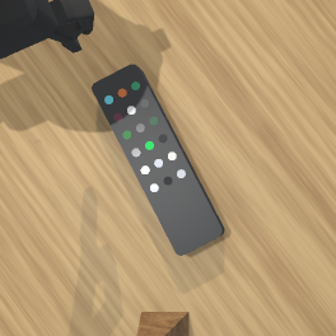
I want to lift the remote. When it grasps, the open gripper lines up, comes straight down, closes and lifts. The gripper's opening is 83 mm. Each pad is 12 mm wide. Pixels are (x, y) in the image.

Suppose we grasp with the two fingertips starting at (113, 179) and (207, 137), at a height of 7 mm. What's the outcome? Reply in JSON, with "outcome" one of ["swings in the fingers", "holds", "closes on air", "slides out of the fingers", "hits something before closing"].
{"outcome": "holds"}
